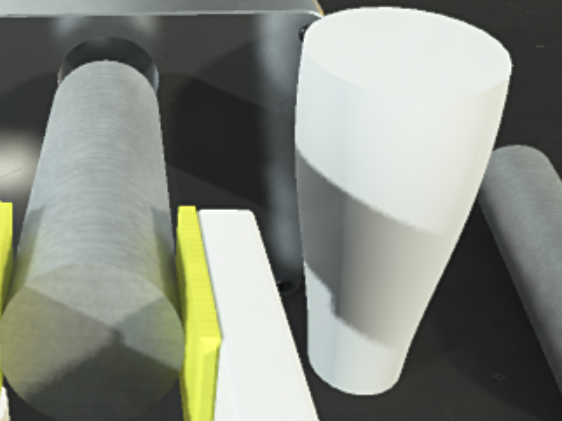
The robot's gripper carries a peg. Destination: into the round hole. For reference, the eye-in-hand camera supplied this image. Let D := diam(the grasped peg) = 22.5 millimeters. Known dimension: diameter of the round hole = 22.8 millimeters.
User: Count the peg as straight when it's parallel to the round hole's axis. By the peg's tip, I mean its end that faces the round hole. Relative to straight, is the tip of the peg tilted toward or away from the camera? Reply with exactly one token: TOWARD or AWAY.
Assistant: AWAY

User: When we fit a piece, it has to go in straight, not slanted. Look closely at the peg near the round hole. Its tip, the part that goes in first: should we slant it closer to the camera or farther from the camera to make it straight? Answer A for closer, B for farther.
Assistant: A

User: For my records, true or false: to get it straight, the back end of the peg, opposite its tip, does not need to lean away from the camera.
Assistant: False
